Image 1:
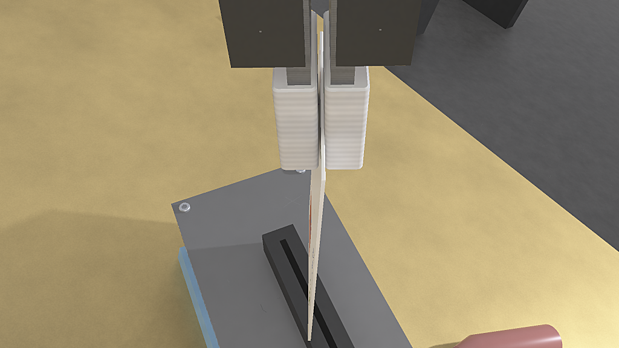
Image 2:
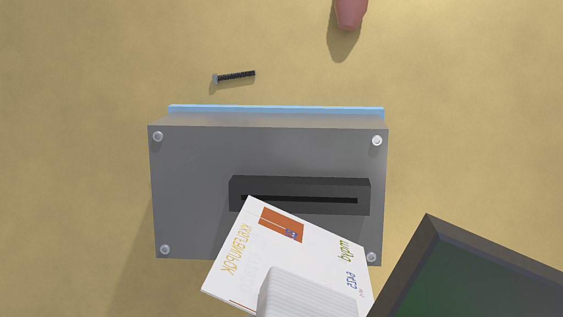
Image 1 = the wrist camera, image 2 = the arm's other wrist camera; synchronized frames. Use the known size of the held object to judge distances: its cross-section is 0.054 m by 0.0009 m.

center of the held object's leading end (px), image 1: x=309, y=270
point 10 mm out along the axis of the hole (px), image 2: x=297, y=206
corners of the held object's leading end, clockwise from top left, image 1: x=308, y=214, x=311, y=214, x=310, y=337, x=308, y=337
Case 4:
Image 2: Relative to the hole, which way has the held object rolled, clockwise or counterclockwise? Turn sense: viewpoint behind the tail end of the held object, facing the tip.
clockwise
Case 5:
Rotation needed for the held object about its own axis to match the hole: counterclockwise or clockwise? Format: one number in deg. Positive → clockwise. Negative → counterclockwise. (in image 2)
-24
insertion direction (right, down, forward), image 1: [0.00, 0.63, 0.78]
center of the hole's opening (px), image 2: x=298, y=199
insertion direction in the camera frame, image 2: [0.08, -0.25, 0.96]
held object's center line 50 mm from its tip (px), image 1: x=315, y=186
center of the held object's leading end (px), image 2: x=305, y=221
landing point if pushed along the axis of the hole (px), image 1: x=309, y=302
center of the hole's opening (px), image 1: x=307, y=293
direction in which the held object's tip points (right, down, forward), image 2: [0.08, -0.21, 0.97]
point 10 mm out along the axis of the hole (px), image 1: x=307, y=281
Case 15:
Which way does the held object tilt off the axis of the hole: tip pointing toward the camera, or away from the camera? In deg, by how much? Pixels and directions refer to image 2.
away, 2°
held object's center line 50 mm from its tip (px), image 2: x=300, y=272
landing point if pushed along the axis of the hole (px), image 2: x=307, y=201
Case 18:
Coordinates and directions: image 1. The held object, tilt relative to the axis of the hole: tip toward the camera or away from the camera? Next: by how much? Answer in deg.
toward, 1°
